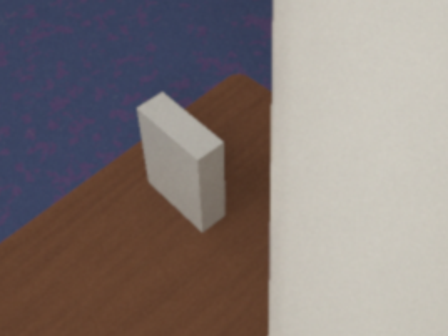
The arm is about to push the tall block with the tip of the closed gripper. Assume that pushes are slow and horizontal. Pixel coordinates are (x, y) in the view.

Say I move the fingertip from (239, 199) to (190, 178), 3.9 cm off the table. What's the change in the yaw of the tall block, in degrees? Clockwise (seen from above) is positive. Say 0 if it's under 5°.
9
